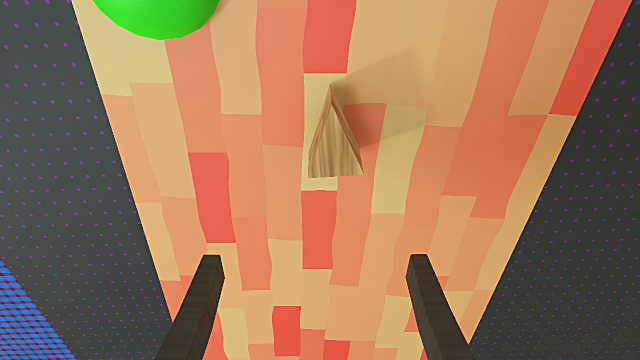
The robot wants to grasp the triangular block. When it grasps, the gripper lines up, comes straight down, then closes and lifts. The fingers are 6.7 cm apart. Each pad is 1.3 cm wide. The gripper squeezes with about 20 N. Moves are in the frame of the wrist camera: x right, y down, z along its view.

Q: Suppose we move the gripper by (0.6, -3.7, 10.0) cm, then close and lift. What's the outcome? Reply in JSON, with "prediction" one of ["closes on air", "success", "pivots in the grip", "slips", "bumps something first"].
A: {"prediction": "closes on air"}

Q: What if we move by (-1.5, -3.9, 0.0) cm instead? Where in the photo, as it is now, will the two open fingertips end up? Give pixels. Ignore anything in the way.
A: (181, 159) and (367, 159)

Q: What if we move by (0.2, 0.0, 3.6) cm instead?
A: (247, 248) and (394, 248)
